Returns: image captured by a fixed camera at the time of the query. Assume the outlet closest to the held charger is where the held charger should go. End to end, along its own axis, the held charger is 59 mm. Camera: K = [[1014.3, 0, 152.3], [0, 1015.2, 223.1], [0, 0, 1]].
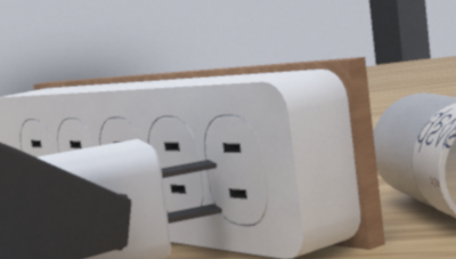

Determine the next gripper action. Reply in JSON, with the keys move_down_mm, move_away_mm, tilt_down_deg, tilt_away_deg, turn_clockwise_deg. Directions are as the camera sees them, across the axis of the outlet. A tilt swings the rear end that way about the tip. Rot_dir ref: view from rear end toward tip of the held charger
{"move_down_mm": -2.6, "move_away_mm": -7.4, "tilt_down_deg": 4, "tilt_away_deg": -19, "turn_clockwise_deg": -4}
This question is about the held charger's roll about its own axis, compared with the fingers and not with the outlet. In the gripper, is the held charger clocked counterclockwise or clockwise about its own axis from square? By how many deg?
counterclockwise, 1°
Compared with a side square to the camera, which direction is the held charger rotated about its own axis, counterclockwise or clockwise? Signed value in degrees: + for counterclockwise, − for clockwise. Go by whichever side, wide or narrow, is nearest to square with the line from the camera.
-14
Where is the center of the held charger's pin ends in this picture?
(216, 185)
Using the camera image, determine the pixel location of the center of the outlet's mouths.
(234, 170)
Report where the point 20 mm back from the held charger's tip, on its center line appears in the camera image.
(147, 199)
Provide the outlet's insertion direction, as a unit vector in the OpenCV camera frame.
[0.80, -0.23, 0.55]
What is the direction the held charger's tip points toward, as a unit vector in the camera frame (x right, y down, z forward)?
[0.95, -0.19, 0.24]
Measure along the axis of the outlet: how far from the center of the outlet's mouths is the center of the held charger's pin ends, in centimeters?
0.18 cm
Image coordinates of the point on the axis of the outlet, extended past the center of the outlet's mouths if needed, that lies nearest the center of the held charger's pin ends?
(229, 172)
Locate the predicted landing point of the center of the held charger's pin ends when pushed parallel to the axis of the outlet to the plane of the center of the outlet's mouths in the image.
(221, 184)
